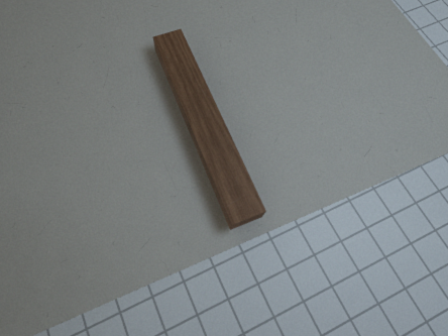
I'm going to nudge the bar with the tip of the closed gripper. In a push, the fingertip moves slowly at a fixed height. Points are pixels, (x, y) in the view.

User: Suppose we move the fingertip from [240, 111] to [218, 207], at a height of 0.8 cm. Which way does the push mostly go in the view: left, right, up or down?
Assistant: down

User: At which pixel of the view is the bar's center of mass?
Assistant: [203, 120]

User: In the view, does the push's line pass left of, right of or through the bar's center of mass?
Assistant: Right of it

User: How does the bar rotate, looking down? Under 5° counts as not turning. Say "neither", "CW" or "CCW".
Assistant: CW
